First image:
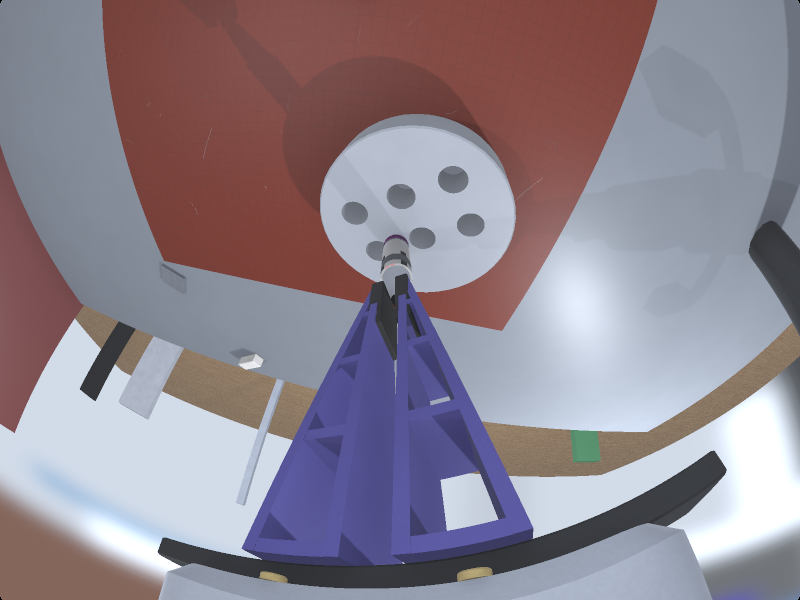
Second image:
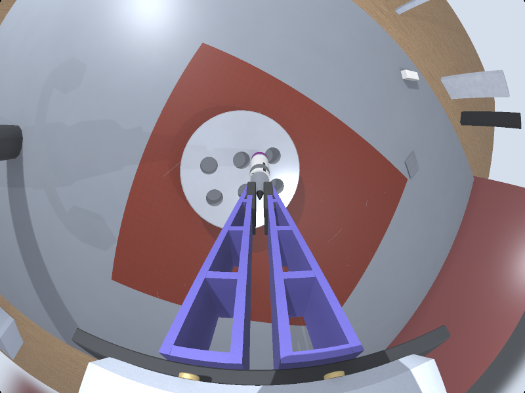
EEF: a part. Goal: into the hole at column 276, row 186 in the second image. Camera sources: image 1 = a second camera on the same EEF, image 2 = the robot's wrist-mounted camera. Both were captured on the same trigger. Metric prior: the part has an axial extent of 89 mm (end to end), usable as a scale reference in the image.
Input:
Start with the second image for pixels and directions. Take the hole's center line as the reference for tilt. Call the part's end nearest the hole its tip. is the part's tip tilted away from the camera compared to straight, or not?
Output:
yes
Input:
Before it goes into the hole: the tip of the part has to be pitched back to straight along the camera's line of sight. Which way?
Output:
Toward the lens
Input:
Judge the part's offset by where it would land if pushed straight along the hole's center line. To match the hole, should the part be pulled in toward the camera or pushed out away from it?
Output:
Pushed out
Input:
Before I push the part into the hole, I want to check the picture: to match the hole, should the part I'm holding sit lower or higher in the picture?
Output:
lower
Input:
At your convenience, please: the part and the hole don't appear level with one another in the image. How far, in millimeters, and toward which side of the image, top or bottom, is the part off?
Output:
Toward the top, 22.6 mm
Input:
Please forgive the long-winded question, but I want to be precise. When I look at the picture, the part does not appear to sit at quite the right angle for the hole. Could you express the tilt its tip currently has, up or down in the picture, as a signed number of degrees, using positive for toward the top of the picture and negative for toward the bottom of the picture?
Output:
+20°
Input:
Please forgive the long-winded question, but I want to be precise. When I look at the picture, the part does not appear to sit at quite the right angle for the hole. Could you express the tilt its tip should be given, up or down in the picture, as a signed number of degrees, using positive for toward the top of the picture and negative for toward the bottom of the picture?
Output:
-20°
